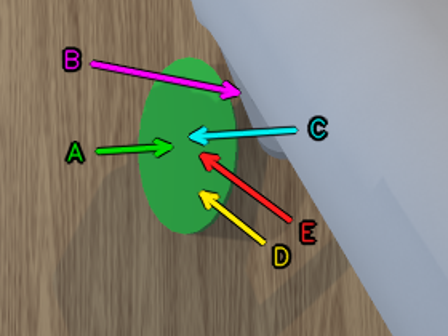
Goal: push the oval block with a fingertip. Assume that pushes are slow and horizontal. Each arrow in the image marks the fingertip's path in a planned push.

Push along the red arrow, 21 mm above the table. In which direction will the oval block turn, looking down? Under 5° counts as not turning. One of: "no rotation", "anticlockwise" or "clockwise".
no rotation
